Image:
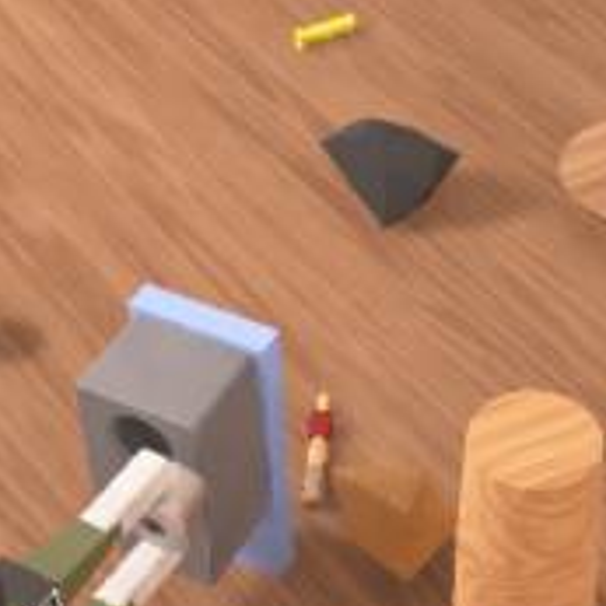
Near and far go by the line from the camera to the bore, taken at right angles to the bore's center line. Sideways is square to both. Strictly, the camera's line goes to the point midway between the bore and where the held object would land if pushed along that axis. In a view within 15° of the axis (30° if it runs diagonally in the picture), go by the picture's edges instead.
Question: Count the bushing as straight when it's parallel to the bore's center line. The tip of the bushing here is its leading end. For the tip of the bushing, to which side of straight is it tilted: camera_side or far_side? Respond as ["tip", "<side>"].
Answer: ["tip", "camera_side"]
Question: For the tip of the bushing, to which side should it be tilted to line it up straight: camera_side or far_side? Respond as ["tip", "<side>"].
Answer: ["tip", "far_side"]
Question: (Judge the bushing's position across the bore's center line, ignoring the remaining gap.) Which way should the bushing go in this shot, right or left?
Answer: It should go left.
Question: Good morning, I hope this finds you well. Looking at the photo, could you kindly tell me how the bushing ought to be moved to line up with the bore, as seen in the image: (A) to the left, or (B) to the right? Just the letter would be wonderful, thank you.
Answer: A
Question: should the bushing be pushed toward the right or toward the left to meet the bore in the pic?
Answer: toward the left
